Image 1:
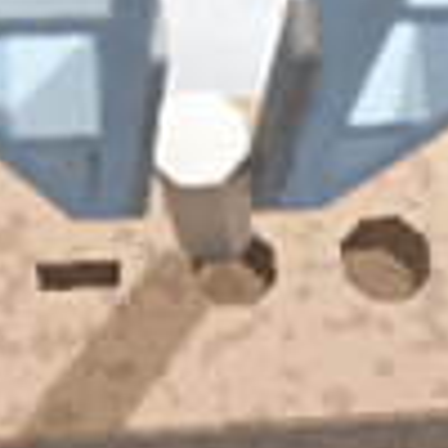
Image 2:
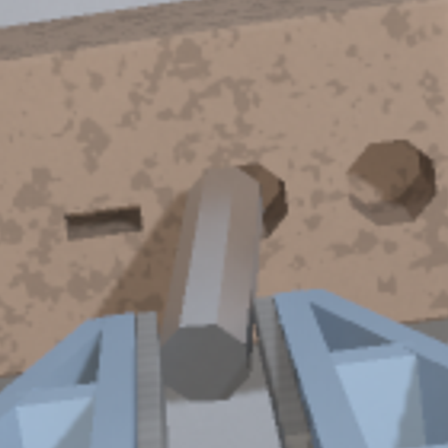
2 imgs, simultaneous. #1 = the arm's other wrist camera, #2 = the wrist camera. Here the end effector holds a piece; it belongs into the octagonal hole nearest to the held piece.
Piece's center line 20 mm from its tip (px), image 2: (214, 283)
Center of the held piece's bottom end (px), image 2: (225, 200)
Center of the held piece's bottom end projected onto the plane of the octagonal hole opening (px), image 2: (222, 186)

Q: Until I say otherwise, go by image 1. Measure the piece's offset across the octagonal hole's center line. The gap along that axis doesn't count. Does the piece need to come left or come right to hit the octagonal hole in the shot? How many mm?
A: Right, 3.0 mm

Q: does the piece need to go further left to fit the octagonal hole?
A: no
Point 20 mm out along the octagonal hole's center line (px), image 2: (261, 253)
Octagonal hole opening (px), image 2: (246, 203)
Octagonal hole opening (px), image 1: (234, 266)

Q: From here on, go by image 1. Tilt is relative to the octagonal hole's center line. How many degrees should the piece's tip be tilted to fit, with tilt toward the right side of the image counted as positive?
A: -5°
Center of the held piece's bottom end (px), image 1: (214, 226)
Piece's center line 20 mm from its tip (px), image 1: (205, 181)

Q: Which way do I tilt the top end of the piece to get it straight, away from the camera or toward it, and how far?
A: Away from the camera, 11 degrees

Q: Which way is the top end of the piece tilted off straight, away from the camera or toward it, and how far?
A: Toward the camera, 11 degrees
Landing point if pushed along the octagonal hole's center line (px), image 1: (209, 247)
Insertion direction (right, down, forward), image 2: [0.03, -0.24, 0.97]

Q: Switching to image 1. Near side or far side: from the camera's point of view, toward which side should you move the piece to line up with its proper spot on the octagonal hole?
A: Near side

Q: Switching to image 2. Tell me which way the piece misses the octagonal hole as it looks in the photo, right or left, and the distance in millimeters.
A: Left, 2.8 millimeters

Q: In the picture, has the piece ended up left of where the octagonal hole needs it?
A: Yes
